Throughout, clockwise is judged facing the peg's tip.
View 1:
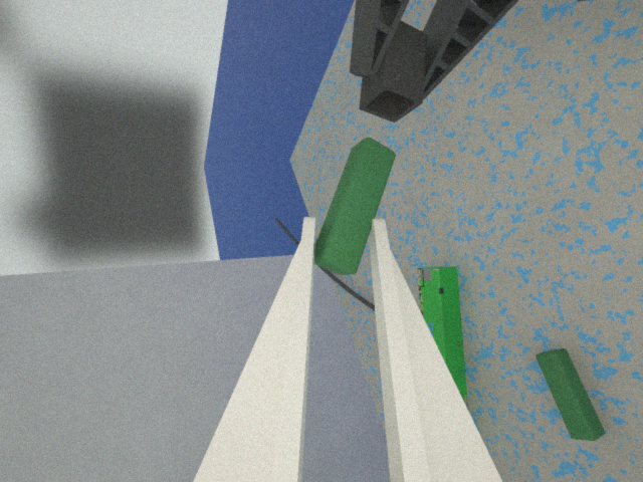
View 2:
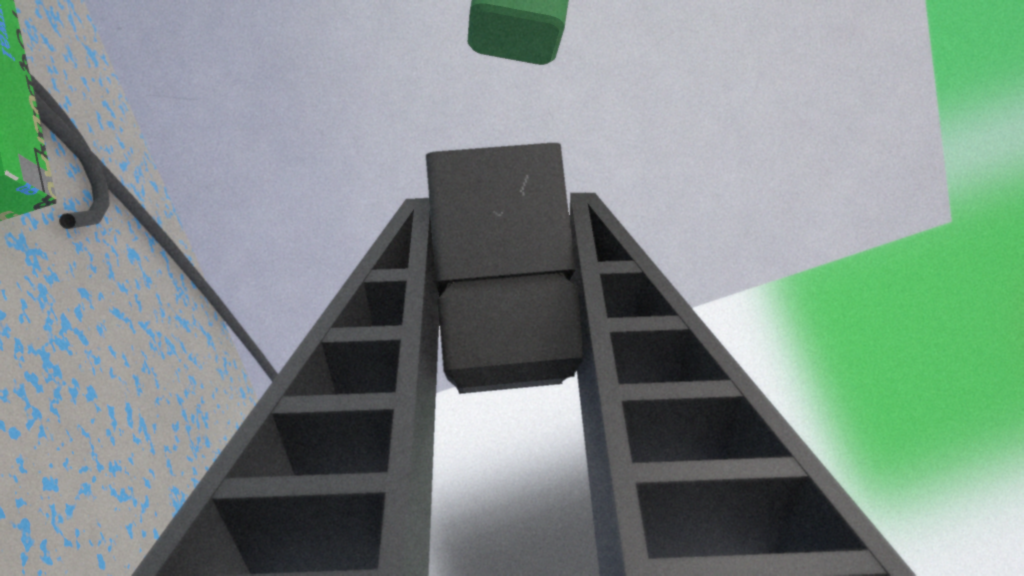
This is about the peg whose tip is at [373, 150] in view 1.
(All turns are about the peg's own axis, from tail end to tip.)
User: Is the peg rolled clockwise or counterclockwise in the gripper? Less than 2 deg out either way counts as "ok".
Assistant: counterclockwise
